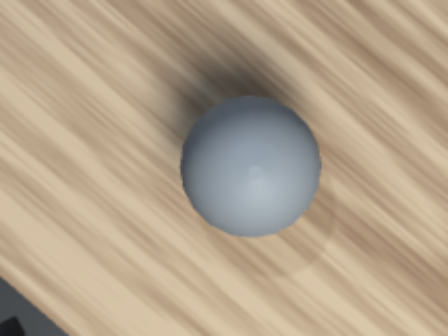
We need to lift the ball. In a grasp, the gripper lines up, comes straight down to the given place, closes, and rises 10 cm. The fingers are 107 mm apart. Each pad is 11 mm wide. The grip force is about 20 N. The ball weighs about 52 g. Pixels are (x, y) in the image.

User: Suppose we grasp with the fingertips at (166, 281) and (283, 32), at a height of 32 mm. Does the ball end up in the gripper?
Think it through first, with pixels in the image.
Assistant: Way in: clear.
The fingers overlap it by 23 mm from their tips.
Width at the pads: 52 mm
Once gripped, the pads press on it about 20° from head-on.
Weight: about 52 g
Center of mass: (250, 166), 11 mm horizontally from the middle of where it's gripped
The pads can hold that.
Answer: Yes.
